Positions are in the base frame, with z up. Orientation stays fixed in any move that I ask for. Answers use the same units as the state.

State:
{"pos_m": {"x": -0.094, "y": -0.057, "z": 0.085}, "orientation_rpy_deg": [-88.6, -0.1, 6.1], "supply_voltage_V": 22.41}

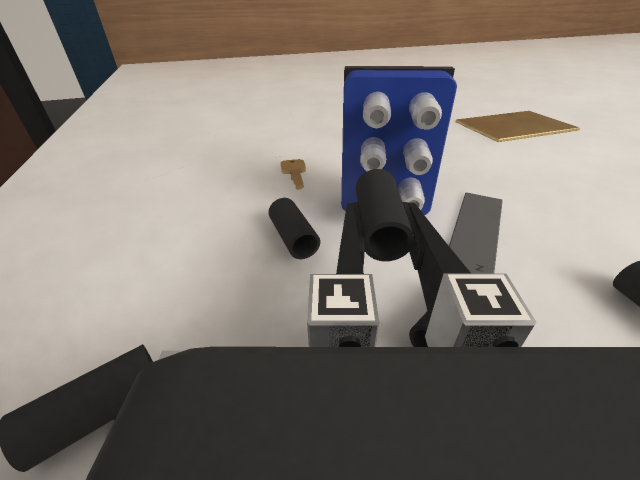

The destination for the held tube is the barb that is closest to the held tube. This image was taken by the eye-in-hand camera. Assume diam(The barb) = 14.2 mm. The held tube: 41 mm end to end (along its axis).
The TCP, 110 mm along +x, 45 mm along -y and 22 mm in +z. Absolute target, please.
{"x": 0.016, "y": -0.102, "z": 0.107}
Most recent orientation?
[-88.6, -0.1, 6.1]
